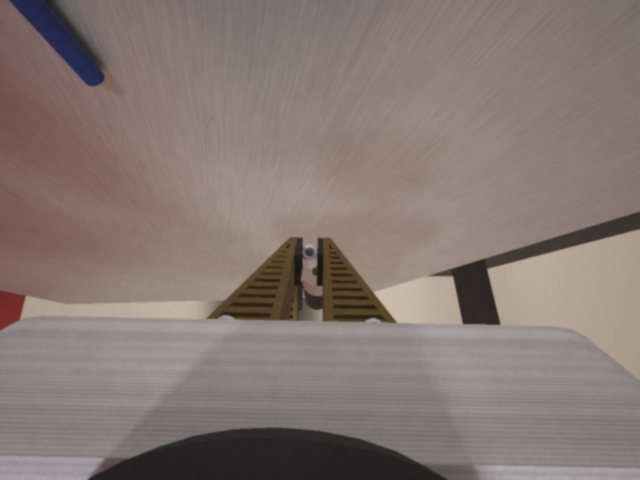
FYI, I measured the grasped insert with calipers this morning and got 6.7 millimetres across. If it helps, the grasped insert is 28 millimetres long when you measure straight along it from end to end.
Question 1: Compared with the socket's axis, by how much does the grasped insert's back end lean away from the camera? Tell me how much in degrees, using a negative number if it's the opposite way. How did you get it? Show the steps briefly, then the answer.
If it were straight, the grasped insert would be seen about 24° from end-on
It's seen about 9° from end-on
Its back end leans 24 - 9 = 15° toward the camera, so its tip points away from the camera
Answer: -15
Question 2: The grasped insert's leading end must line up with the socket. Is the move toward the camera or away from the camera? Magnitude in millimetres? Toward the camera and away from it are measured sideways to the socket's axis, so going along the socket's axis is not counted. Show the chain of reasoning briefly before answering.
Tip at (311, 262), socket at (317, 270)
Gap along the axis ≈ 21.2 mm
Pushed straight in, it lands at (311, 276)
Its miss has a component of 6.1 px toward the camera
Scale that way ≈ 1.55 px/mm
Offset = 6.1 / 1.55 = 3.9 mm
Answer: Away, 3.9 mm
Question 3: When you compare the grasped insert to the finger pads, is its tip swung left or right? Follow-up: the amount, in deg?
0°
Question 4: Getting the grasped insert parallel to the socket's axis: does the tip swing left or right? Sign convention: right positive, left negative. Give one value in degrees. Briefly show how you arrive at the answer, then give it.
Tip at (311, 262)
20 mm back along its center line: (310, 255)
If it were straight, that would be at (310, 244)
The difference has a component of 0.5 px left
At about 2.13 px/mm, that's 0.5 / 2.13 = 0.2 mm
Its back end leans asin(0.2 / 20) = 1° that way, so its tip points right
Answer: -1
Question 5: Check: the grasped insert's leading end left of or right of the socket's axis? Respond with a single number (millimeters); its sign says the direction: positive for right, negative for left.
-3.5
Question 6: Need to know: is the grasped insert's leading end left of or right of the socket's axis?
Left
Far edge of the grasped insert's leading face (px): (311, 255)
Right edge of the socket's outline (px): (323, 270)
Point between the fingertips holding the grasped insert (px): (310, 252)
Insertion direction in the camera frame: [-0.01, 0.48, 0.88]
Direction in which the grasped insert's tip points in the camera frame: [-0.01, 0.24, 0.97]
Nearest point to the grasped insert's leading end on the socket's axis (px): (317, 255)
